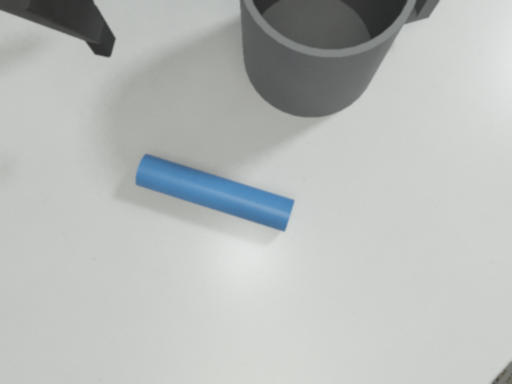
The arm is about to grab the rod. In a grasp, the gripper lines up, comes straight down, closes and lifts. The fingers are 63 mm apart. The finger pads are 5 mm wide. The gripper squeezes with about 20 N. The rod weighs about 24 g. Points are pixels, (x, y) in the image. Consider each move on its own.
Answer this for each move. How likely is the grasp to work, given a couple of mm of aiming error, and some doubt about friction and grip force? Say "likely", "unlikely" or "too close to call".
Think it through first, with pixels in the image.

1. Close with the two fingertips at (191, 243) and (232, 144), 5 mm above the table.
Way in: clear.
The fingers overlap it by 14 mm from their tips.
Width at the pads: 19 mm
Once gripped, the pads press on it head-on.
Weight: about 24 g
Center of mass: (215, 192), 3 mm horizontally from the middle of where it's gripped
The pads can hold that.
Answer: likely

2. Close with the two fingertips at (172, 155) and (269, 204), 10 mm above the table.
Way in: a finger hits the rod at (268, 207).
Answer: unlikely
